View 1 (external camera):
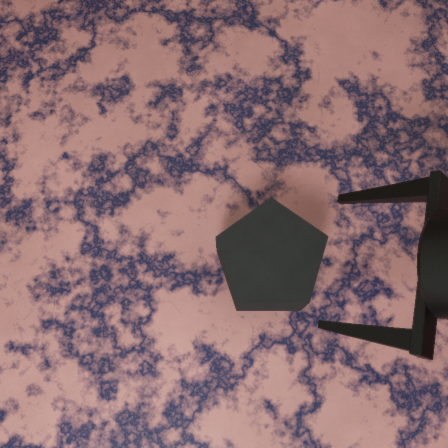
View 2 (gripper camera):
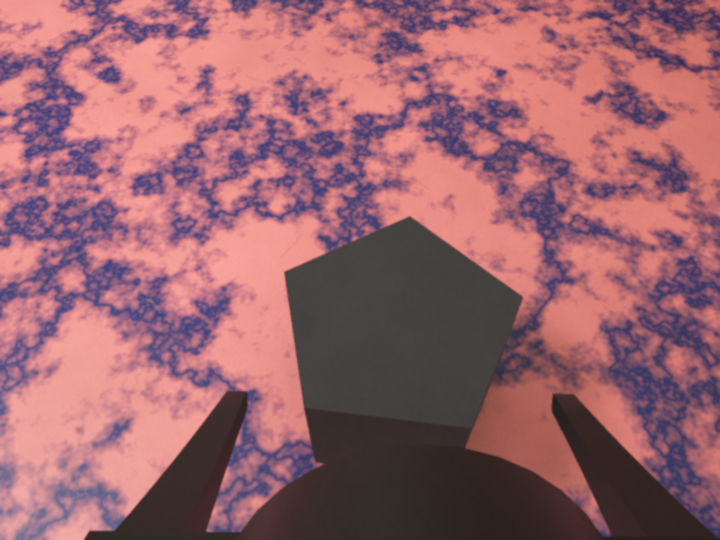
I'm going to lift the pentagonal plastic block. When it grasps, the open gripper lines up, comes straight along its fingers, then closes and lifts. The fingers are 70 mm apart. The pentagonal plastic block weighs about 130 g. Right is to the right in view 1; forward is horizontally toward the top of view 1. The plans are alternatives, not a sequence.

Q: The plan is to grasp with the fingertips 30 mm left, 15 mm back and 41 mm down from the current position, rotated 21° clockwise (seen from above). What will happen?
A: A finger hits the pentagonal plastic block on the way in.

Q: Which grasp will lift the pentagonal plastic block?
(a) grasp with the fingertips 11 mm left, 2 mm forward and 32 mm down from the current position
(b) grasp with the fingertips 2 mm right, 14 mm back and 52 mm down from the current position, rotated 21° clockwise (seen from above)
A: (a)

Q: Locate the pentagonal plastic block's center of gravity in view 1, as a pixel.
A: (269, 261)
